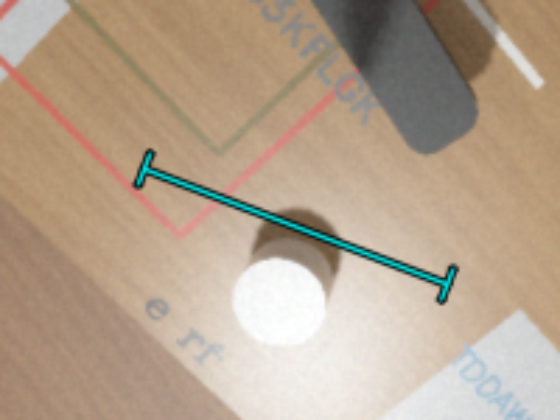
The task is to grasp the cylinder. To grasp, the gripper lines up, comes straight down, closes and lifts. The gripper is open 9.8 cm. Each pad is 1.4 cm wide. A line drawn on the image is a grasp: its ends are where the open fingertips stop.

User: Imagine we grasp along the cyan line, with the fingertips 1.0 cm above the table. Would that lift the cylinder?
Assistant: No
